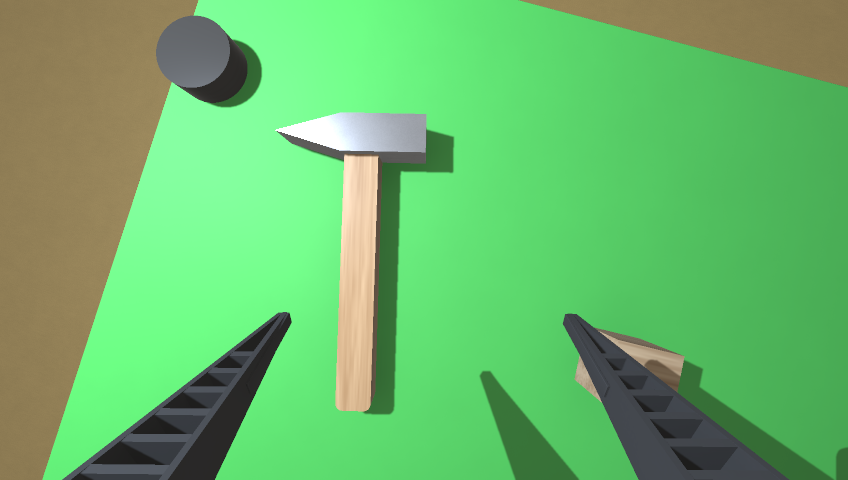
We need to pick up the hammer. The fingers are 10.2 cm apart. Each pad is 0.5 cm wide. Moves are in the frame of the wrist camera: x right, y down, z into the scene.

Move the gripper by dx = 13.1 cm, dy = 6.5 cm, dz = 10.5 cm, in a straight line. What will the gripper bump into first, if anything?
The wooden cube

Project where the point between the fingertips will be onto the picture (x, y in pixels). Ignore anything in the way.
[610, 372]

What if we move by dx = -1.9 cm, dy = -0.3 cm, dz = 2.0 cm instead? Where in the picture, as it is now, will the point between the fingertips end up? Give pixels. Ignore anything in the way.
[382, 299]

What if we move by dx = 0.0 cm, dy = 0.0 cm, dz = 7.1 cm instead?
[425, 288]

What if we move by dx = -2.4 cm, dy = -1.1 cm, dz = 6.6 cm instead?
[383, 271]

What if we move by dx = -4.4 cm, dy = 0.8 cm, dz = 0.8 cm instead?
[317, 334]
